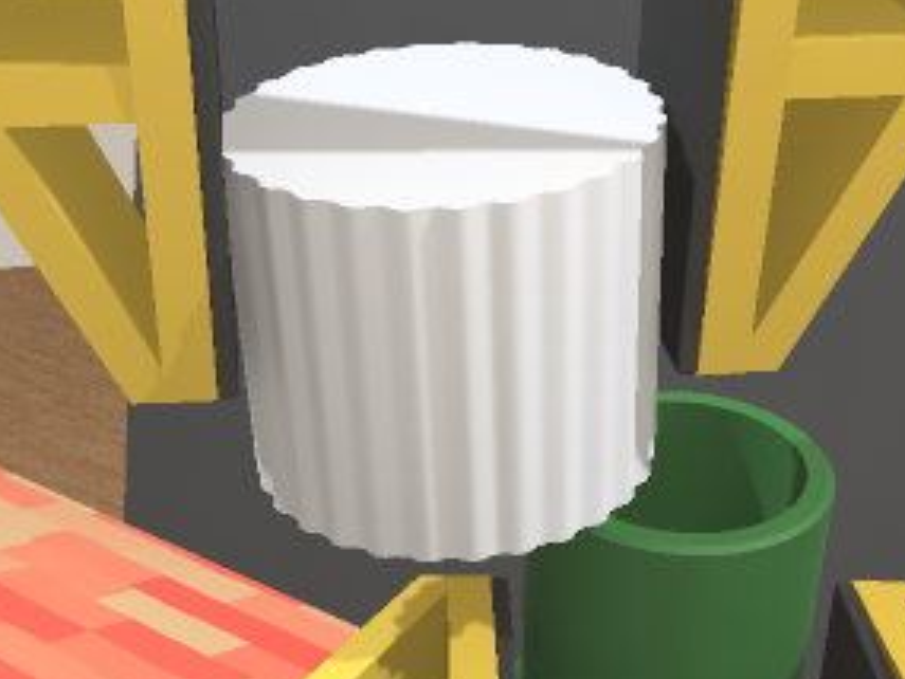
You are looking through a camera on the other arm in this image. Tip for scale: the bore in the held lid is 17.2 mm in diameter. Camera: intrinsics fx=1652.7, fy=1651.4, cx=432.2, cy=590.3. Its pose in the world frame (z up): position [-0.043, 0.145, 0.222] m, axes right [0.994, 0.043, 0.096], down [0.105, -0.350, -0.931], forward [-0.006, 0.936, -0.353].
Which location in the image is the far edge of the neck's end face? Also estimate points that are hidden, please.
(678,388)
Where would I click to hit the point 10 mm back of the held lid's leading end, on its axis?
(446,274)
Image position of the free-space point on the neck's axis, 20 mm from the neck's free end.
(721,95)
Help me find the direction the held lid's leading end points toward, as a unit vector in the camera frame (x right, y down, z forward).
[0.05, 0.80, 0.60]
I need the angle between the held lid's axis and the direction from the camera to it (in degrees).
58
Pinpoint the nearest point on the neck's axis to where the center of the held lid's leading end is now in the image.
(683,446)
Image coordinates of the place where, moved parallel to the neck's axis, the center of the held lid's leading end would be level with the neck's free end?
(454,463)
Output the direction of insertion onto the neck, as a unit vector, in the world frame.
[0.08, 0.27, -0.96]
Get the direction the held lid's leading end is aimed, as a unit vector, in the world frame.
[0.13, 0.28, -0.95]
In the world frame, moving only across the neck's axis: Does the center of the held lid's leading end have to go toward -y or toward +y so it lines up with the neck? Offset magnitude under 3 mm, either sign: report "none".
none
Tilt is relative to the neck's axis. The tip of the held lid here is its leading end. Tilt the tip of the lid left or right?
Left
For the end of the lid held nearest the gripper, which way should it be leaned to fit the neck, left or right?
right
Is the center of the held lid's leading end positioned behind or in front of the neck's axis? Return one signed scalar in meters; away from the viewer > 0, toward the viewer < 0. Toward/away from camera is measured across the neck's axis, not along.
-0.0013
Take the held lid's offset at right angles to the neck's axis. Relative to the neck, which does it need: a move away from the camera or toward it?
away
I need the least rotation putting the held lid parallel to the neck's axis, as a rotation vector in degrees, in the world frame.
[0, 3, 1]
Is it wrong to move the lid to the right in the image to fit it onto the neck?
No
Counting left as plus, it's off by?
12.0 mm
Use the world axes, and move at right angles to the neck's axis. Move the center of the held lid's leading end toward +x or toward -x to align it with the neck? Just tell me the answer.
+x
